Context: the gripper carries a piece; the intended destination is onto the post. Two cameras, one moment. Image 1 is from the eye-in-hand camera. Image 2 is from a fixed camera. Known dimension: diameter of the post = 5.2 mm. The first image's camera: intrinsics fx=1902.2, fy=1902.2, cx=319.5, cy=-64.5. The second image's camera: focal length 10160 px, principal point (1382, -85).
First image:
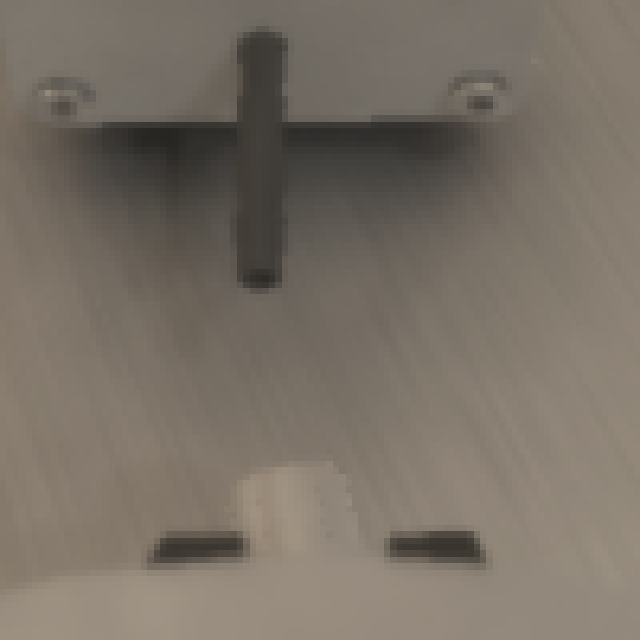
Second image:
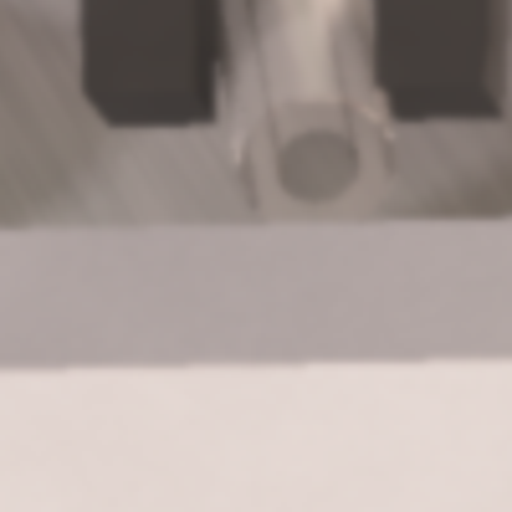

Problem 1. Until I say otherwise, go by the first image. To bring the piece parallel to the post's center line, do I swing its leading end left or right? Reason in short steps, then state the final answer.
Leading end at (286, 489)
10 mm back along its center line: (308, 599)
If it were straight, that would be at (286, 600)
The difference has a component of 21.3 px right
At about 11.78 px/mm, that's 21.3 / 11.78 = 1.8 mm
Its back end leans asin(1.8 / 10) = 10° that way, so its leading end points left
Answer: right
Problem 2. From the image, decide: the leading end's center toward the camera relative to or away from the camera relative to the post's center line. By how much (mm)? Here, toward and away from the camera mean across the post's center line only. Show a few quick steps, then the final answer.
The first image: leading end at (286, 489), post at (259, 280)
The second image: leading end at (318, 166), post at (329, 320)
Let g be the gap along the axis, d the offset away from the first image's camera, and s the offset to the right in the first image
s ≈ 2.7 mm
In the first image it looks 18.2 mm out along the axis: 0.86 g + 0.51 d = 18.2
In the second image it looks 10.0 mm out along the axis: 0.51 g - 0.83 d - 0.21 s = 10.0
Solving: g = 21.0 mm, d = 0.2 mm
Answer: away, 0.2 mm
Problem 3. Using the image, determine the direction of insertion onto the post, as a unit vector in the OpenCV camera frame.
[-0.01, -0.76, 0.65]
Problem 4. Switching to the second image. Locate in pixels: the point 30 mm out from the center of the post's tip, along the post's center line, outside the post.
(369, 96)
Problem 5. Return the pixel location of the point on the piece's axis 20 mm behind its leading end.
(292, 28)
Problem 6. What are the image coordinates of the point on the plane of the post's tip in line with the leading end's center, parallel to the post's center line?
(289, 324)
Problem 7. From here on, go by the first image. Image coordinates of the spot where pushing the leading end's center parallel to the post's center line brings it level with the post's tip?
(287, 281)
